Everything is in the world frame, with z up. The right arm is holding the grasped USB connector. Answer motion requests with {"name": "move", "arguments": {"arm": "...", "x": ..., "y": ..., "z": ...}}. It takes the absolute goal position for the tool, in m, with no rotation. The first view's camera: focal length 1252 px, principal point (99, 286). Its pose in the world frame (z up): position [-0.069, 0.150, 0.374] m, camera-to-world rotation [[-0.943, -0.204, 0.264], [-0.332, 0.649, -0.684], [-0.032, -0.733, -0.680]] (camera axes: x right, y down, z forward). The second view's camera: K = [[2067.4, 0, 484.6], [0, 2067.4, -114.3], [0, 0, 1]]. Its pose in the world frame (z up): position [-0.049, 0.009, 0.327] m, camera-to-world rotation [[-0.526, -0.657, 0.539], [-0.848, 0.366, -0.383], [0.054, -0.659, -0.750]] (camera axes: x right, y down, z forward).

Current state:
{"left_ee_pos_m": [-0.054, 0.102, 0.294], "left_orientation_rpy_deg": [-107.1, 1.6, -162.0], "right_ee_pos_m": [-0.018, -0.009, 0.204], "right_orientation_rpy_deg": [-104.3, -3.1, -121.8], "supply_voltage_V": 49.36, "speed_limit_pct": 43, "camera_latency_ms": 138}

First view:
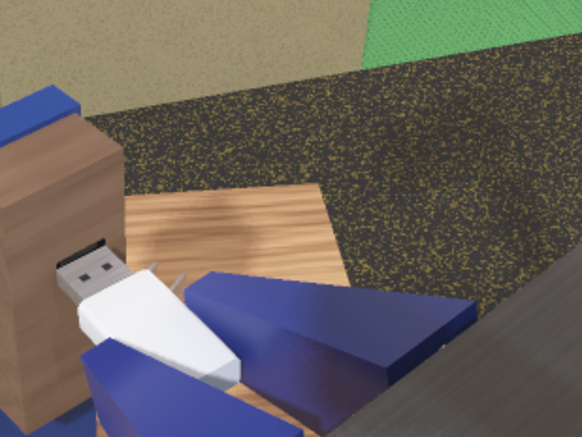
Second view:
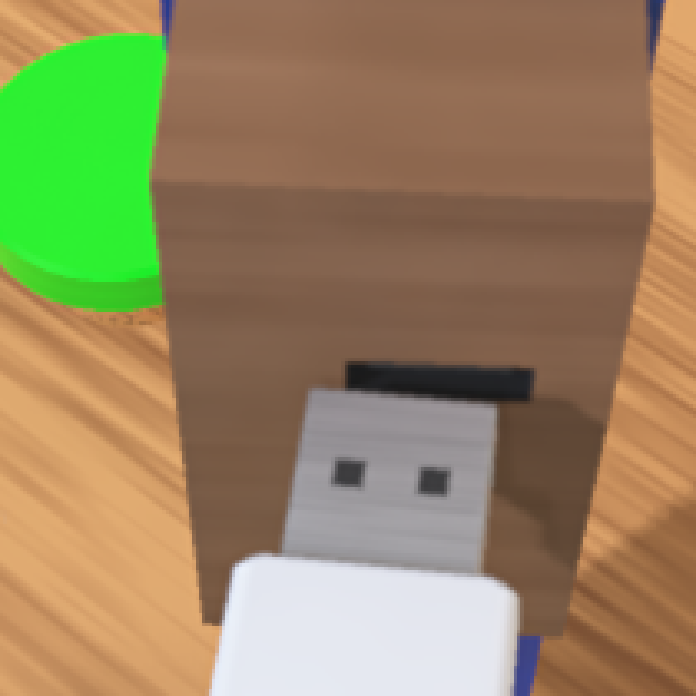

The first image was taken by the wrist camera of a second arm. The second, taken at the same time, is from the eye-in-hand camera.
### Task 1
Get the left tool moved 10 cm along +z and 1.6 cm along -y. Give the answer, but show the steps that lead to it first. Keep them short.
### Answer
Now at [-0.054, 0.102, 0.294]
Move by [0.000, -0.016, 0.100]
x: -0.054 + 0.000 = -0.054
y: 0.102 - 0.016 = 0.086
z: 0.294 + 0.100 = 0.394
Answer: {"name": "move", "arguments": {"arm": "left", "x": -0.054, "y": 0.086, "z": 0.394}}
